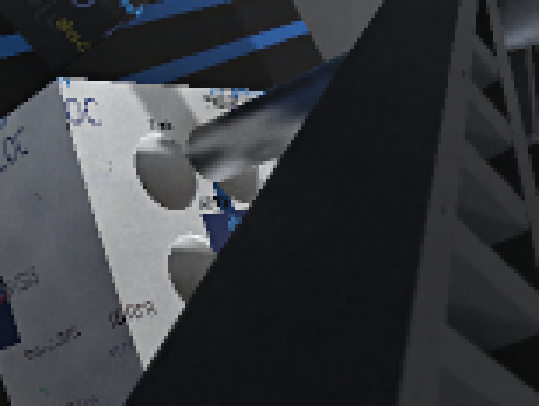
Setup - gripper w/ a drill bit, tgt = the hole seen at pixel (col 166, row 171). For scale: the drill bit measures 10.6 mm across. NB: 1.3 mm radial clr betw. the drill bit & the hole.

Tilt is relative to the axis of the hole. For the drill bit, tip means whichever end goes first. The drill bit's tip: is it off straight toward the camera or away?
Away, by 8°.
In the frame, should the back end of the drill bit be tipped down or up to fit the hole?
up
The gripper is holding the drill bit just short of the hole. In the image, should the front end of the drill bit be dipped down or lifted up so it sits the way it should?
down
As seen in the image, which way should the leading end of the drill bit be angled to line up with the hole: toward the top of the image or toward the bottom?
bottom
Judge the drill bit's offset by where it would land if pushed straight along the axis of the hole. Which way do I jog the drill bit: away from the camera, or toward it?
toward
